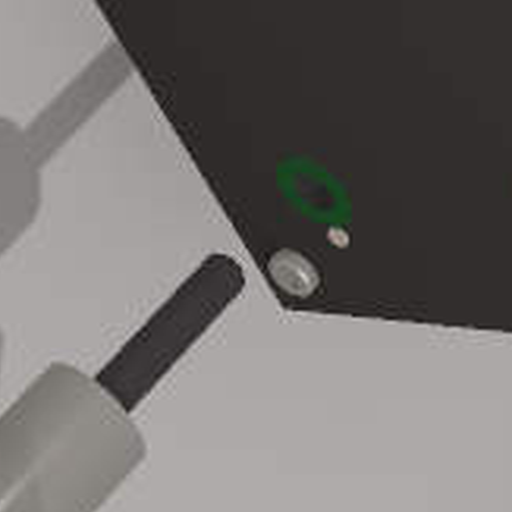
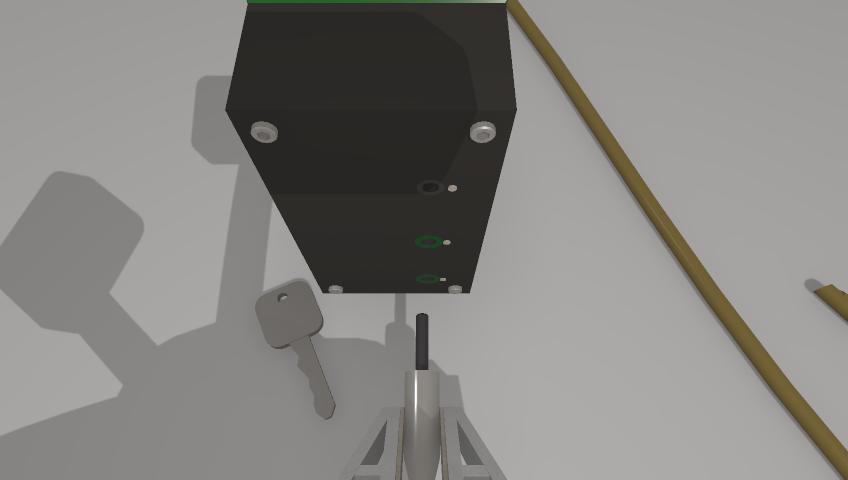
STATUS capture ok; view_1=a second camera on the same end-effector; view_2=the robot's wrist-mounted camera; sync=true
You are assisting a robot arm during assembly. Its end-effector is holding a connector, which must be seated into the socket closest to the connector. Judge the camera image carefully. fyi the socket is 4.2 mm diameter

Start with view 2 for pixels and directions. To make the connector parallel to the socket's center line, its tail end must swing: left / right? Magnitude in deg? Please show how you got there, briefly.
Leading end at (422, 314)
30 mm back along its center line: (421, 414)
If it were straight, that would be at (422, 413)
The difference has a component of 0.3 px left
At about 3.43 px/mm, that's 0.3 / 3.43 = 0.1 mm
Its tail end leans asin(0.1 / 30) = 0° that way
So: 0°
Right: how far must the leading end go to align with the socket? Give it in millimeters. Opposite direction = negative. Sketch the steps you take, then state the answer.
Leading end at (422, 314), socket at (427, 278)
Gap along the axis ≈ 12.2 mm
Pushed straight in, it lands at (422, 278)
Its miss has a component of 5.7 px left
Scale that way ≈ 3.06 px/mm
Offset = 5.7 / 3.06 = 1.9 mm
So: 1.9
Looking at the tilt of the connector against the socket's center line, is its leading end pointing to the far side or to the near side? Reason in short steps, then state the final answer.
If it were straight, the connector would be seen about 73° from end-on
It's seen about 76° from end-on
Its tail end leans 76 - 73 = 3° to the far side, so its leading end points to the near side
So: near side
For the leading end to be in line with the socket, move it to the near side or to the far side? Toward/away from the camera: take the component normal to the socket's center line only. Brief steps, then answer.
View 2: leading end at (422, 314), socket at (427, 278)
View 1: leading end at (230, 266), socket at (314, 192)
Let g be the gap along the axis, d the offset away from view 2's camera, and s the offset to the right in view 2
s ≈ -1.9 mm
In view 2 it looks 11.1 mm out along the axis: 0.93 g + 0.37 d = 11.1
In view 1 it looks -1.2 mm across the axis (right is positive): -0.54 d + 0.84 s = -1.2
Solving: g = 12.2 mm, d = -0.7 mm
So: far side
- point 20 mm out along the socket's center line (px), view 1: (183, 344)
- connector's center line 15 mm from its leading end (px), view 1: (119, 387)
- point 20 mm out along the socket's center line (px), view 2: (428, 339)
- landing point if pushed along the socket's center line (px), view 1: (309, 176)
